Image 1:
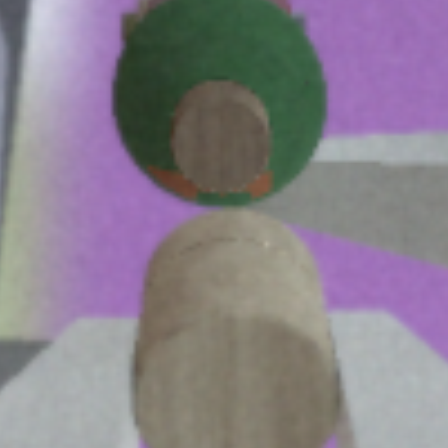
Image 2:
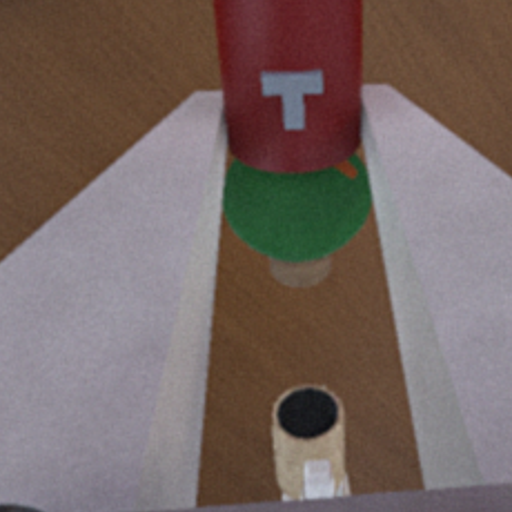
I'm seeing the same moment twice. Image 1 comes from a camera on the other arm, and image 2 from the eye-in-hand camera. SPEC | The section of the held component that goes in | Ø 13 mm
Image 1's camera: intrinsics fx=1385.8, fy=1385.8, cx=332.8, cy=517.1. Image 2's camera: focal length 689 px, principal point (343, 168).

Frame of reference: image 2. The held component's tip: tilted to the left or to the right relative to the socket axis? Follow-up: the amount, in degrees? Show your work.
Tip at (300, 268)
50 mm back along its center line: (290, 48)
If it were straight, that would be at (290, 48)
The difference has a component of 0.0 px to the left
At about 5.68 px/mm, that's 0.0 / 5.68 = 0.0 mm
Its rear end leans asin(0.0 / 50) = 0° that way
=> 0°

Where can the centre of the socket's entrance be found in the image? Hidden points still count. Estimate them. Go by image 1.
(232, 292)

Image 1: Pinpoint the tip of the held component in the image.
(221, 146)

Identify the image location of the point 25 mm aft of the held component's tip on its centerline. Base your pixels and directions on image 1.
(220, 89)

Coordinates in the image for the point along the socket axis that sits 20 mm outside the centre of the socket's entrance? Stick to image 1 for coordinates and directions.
(230, 219)

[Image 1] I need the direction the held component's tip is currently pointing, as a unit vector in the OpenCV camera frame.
[0.07, 0.55, -0.83]

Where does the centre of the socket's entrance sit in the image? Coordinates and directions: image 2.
(307, 412)

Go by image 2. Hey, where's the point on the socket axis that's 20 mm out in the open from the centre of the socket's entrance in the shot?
(305, 355)

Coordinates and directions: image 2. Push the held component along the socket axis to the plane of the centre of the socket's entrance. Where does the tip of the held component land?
(307, 409)

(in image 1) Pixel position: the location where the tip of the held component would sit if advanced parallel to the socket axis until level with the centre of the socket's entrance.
(224, 292)
